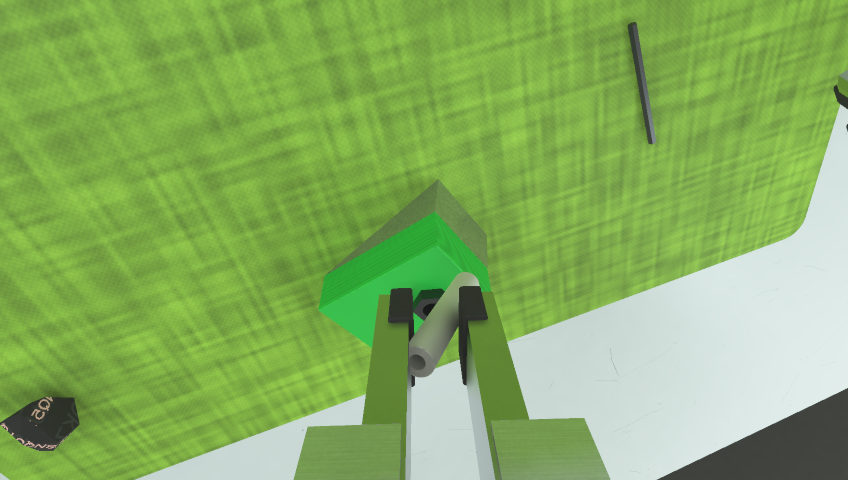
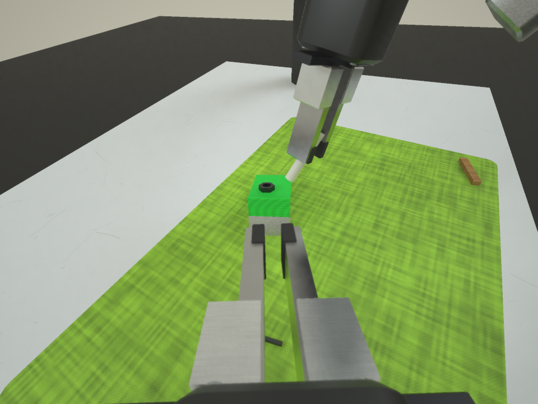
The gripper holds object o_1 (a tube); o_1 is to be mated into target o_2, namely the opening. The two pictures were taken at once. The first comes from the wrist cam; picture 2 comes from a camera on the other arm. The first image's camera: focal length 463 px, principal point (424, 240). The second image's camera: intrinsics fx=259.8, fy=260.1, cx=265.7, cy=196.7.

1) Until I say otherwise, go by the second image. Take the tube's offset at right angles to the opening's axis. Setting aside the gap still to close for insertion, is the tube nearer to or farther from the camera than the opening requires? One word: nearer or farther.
nearer
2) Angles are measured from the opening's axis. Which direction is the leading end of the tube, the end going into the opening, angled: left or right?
left
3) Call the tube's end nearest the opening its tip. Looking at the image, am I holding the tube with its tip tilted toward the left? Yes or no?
Yes
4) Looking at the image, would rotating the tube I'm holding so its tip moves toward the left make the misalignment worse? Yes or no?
Yes
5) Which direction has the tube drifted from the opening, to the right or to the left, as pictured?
It has drifted to the right.
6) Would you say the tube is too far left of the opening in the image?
No
